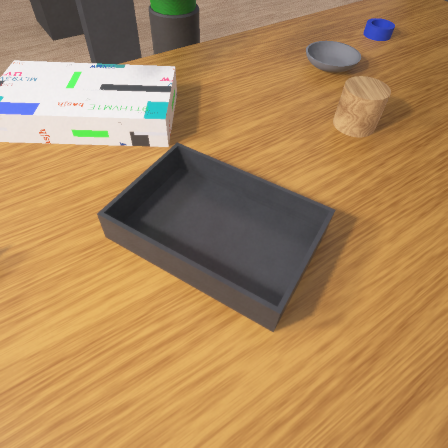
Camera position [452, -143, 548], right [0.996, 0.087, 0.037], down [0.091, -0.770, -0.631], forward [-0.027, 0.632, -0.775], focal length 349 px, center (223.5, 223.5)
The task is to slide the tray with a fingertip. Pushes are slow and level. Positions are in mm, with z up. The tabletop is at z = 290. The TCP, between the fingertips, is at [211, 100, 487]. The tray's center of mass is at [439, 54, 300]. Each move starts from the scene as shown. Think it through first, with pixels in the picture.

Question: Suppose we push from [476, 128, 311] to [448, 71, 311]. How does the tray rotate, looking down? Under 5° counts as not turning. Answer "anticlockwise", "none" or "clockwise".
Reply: Center of mass: [218, 228]
Path: [262, 167] to [230, 206]
Looking along the push, its line passes 1 mm left of the center of mass.
That leaves almost no lever to turn it.
Answer: none

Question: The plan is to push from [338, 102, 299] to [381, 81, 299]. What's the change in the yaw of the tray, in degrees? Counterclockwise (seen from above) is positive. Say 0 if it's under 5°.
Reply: Center of mass: [218, 228]
Path: [123, 182] to [161, 201]
The line of the push goes through the center of mass.
That leaves almost no lever to turn it.
Answer: 0

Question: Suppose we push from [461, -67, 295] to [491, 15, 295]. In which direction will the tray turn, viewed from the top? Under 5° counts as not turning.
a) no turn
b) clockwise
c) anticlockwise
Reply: Center of mass: [218, 228]
Path: [233, 370] to [274, 273]
Looking along the push, its line passes 62 mm right of the center of mass.
Pushing on the right turns it counterclockwise.
Answer: c

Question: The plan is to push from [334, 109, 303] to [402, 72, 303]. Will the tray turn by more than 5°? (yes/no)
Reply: Center of mass: [218, 228]
Path: [120, 174] to [181, 207]
Looking along the push, its line passes 1 mm right of the center of mass.
That leaves almost no lever to turn it.
Answer: no
